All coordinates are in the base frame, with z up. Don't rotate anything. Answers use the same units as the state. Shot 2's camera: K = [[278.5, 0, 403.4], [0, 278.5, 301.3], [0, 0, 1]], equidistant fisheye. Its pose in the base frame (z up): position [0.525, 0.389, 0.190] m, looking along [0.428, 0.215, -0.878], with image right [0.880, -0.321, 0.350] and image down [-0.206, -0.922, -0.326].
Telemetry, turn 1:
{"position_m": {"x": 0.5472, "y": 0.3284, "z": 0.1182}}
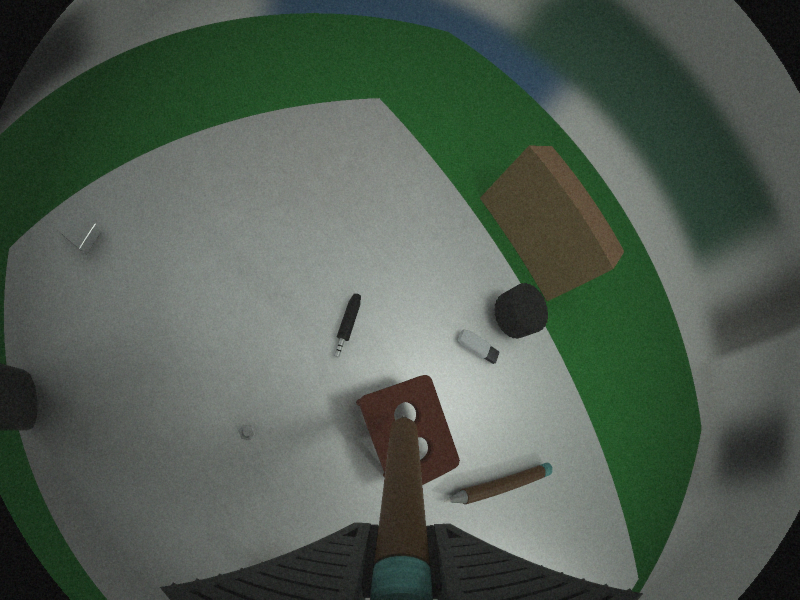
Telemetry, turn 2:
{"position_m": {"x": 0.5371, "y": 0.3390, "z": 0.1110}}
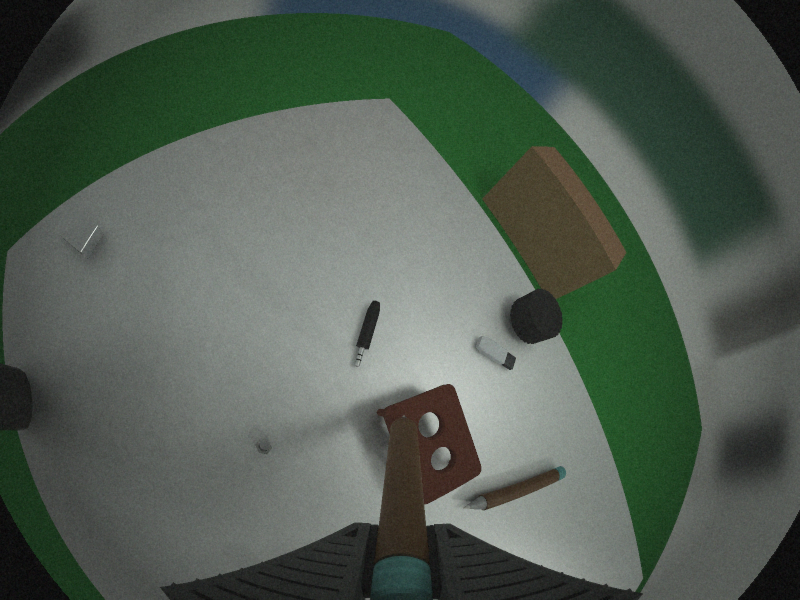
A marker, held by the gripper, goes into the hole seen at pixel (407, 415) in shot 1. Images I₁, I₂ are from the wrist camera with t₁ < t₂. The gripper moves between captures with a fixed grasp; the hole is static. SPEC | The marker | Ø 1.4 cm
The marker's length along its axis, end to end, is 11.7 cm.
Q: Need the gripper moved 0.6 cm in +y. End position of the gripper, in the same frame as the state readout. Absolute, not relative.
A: {"x": 0.5371, "y": 0.3450, "z": 0.1110}

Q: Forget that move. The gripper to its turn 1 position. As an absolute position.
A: {"x": 0.5472, "y": 0.3284, "z": 0.1182}
